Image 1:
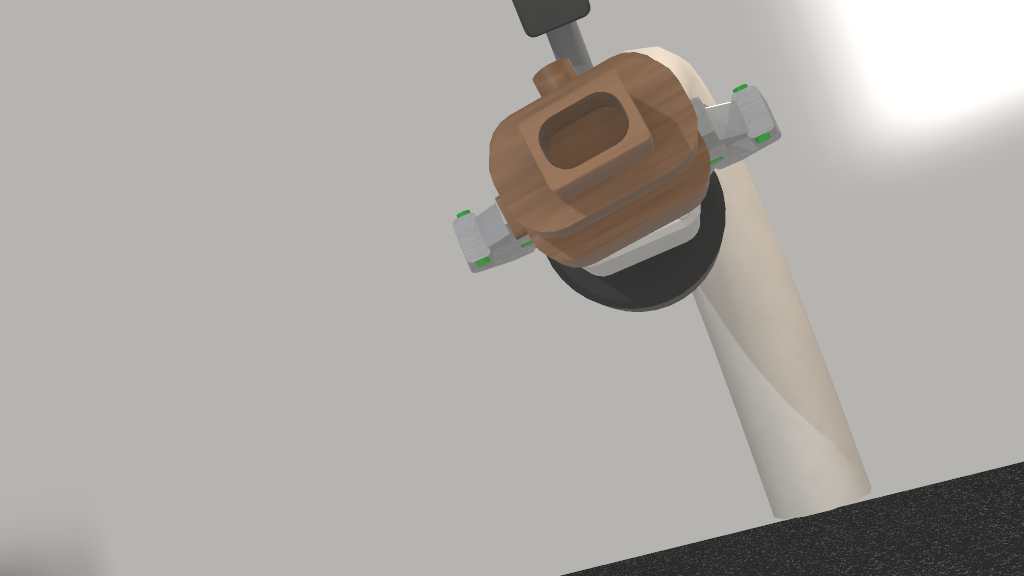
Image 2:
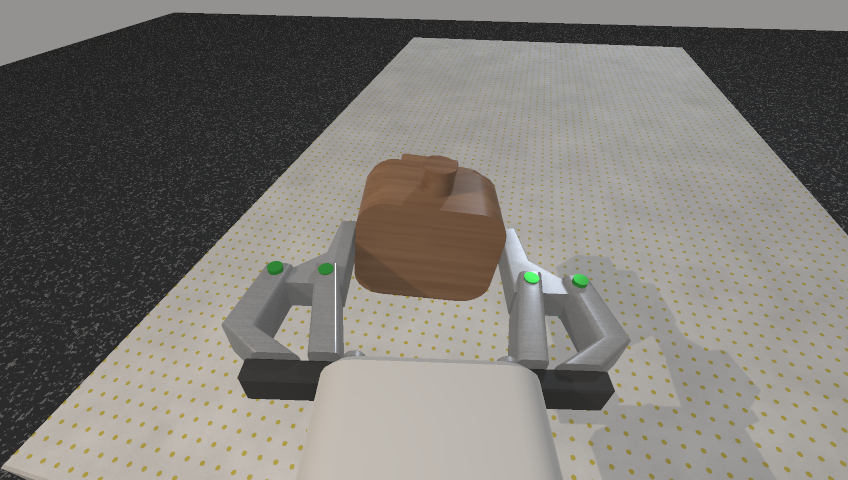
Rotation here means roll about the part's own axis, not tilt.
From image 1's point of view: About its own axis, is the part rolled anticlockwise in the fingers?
Yes
